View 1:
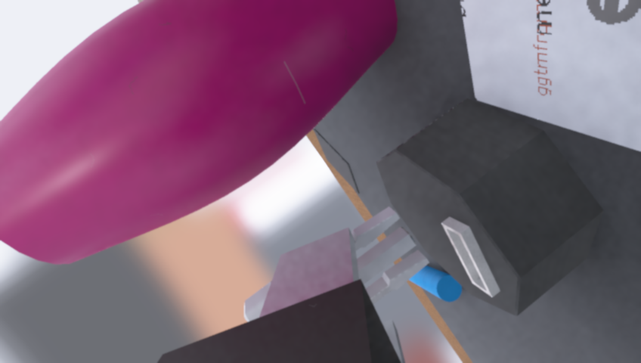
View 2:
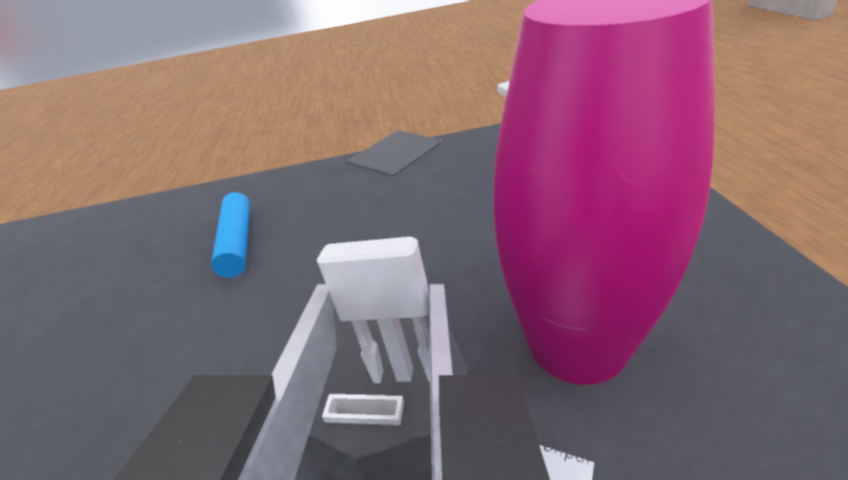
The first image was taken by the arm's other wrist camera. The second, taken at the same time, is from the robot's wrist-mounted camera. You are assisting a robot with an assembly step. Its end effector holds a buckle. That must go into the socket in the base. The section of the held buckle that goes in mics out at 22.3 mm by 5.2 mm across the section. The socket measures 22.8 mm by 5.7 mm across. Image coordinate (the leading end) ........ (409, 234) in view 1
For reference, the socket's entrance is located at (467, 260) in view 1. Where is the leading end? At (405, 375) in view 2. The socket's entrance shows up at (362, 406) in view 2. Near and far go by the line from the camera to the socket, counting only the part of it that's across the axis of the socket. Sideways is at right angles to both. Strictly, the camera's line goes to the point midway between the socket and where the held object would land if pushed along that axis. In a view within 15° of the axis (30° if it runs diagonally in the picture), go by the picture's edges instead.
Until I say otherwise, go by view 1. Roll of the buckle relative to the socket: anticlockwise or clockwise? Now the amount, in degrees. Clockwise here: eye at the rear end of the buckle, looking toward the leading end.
0°
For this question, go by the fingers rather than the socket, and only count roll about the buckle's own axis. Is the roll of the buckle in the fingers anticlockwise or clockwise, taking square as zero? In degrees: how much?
8° clockwise
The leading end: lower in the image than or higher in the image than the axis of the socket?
Higher
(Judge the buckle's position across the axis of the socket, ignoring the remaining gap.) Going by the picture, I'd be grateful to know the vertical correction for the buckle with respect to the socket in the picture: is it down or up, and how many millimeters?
Down, 15 mm
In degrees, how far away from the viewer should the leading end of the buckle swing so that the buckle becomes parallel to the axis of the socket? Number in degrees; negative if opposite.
6
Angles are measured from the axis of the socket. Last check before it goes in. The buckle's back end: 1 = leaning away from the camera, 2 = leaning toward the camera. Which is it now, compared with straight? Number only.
1
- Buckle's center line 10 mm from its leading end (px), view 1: (381, 255)
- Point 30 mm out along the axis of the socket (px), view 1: (385, 324)
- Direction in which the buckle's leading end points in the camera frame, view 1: [0.80, -0.60, 0.00]
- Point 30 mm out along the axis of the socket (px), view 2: (338, 347)
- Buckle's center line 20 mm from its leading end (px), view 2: (391, 329)
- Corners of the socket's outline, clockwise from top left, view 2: (331, 397), (397, 399), (395, 415), (327, 413)
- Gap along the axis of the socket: 10 mm
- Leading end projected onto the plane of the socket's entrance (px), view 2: (410, 393)
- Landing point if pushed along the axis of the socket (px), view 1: (435, 215)
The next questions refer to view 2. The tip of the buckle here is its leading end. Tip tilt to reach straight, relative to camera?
6° away from the camera.
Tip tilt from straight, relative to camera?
6° toward the camera.
